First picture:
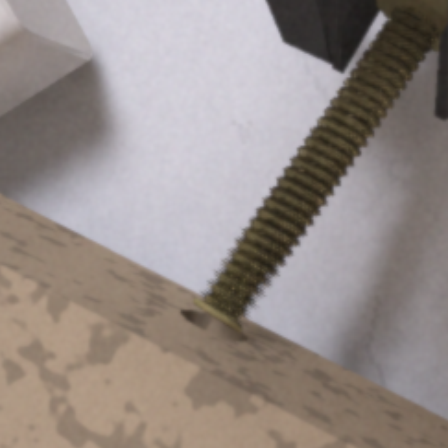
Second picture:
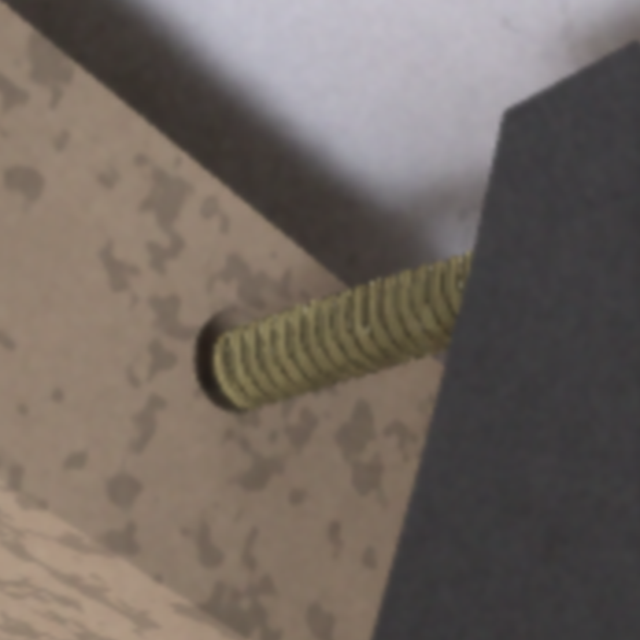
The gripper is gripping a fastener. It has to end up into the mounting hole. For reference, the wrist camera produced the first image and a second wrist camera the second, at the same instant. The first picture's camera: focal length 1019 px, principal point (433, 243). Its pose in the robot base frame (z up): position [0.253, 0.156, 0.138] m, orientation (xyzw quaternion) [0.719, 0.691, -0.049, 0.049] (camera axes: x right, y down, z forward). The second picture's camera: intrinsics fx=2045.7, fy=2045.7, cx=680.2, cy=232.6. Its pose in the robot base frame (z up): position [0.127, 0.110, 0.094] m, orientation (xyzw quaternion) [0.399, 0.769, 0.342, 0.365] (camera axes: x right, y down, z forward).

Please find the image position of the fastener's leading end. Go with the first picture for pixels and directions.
(215, 318)
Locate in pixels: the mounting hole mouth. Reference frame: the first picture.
(214, 325)
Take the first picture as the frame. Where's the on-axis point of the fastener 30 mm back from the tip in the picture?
(378, 79)
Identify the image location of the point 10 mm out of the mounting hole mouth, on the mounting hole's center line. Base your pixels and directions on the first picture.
(255, 235)
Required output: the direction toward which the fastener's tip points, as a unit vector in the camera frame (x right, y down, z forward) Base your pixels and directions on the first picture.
[-0.53, 0.83, -0.19]
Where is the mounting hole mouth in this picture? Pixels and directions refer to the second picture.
(236, 360)
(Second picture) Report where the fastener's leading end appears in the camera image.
(241, 369)
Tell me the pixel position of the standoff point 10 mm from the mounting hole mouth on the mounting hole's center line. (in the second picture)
(332, 349)
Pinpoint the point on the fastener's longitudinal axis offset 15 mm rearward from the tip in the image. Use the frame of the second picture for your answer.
(420, 312)
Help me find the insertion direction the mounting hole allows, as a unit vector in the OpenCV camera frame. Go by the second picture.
[-0.77, 0.11, 0.63]
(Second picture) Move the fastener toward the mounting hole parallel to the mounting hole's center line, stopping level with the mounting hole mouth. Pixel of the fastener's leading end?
(232, 370)
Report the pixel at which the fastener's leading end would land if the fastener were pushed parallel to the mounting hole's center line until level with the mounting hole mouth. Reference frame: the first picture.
(212, 326)
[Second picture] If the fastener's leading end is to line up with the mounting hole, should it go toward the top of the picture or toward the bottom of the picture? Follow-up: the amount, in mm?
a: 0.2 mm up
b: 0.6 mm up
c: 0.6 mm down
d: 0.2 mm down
b
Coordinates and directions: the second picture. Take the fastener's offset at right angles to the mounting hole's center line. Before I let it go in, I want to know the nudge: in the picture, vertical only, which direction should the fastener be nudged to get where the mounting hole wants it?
Up
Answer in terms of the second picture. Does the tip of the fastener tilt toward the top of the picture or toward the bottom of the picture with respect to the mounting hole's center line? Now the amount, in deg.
down, 9°
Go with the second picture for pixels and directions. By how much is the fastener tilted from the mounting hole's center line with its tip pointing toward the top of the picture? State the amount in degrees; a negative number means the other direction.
-9
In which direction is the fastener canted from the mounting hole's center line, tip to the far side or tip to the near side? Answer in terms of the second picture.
near side
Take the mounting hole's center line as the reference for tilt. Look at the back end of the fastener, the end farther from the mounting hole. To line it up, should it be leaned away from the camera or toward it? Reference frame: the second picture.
Toward it
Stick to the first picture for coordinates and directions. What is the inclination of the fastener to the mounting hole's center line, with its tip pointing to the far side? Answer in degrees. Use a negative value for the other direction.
-13
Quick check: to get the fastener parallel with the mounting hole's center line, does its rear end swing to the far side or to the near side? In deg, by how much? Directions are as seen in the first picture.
near side, 13°
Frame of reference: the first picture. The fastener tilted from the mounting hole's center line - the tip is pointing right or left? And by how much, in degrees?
left, 10°
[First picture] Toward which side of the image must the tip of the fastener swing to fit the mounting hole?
Right
